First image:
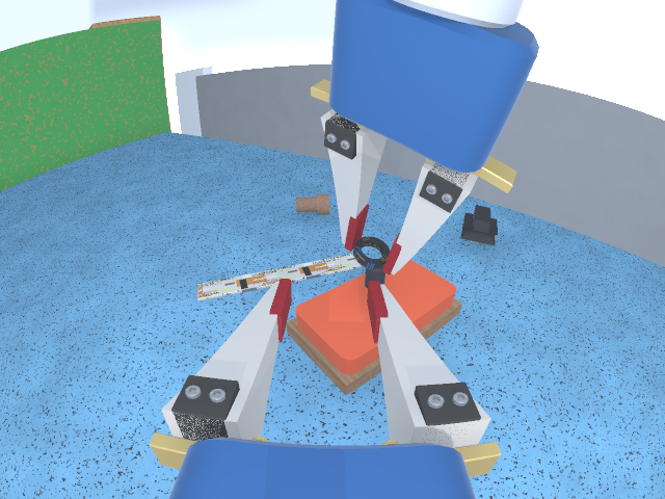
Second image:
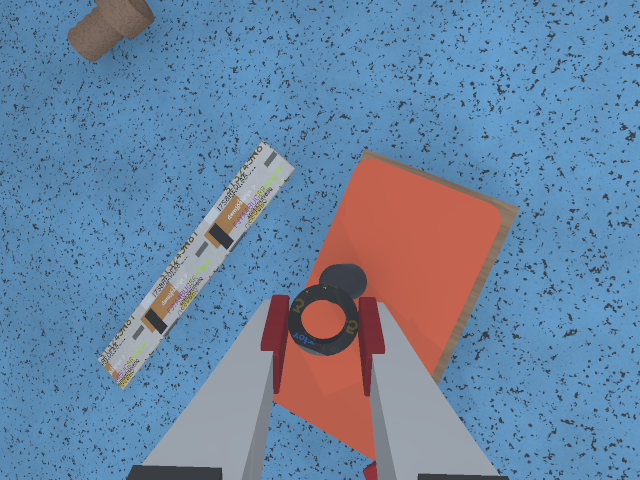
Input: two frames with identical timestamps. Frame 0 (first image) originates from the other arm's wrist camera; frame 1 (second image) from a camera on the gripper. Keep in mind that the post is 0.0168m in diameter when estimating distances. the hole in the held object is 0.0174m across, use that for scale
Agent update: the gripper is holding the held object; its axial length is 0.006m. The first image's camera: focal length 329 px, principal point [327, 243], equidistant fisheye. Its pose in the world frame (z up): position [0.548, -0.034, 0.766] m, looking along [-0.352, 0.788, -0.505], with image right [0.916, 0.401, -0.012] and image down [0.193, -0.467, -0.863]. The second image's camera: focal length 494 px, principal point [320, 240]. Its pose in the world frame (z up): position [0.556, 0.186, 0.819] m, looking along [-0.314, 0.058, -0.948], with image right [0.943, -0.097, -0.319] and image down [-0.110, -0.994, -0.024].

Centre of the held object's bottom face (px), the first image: [370, 254]
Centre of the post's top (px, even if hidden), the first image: [376, 263]
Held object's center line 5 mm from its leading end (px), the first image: [372, 250]
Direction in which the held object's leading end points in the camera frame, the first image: [-0.16, 0.66, 0.73]
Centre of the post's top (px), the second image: [336, 284]
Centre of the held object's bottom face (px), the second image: [323, 317]
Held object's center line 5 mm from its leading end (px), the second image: [323, 321]
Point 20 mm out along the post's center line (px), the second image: [321, 287]
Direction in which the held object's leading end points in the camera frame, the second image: [0.01, -0.15, 0.99]
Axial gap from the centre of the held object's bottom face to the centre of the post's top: 15.0 mm
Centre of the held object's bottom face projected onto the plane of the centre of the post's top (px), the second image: [334, 312]
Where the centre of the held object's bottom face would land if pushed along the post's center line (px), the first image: [369, 271]
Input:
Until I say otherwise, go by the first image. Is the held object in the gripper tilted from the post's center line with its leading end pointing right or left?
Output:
Left
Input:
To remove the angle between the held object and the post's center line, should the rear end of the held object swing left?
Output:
Yes
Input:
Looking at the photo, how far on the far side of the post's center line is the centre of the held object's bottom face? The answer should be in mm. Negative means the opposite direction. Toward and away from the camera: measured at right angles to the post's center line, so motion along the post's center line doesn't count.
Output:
-11.0
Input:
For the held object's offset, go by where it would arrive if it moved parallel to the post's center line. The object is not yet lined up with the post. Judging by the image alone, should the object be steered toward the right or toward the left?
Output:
Toward the right
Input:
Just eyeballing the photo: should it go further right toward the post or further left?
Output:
It should go further right.
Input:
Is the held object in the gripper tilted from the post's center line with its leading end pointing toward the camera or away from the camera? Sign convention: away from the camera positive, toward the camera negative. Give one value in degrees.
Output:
16
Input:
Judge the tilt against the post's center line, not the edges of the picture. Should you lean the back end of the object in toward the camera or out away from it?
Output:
away
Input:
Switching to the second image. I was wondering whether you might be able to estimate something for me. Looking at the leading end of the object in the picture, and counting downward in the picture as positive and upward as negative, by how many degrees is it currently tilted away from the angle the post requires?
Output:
-15°
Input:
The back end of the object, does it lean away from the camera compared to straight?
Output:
No
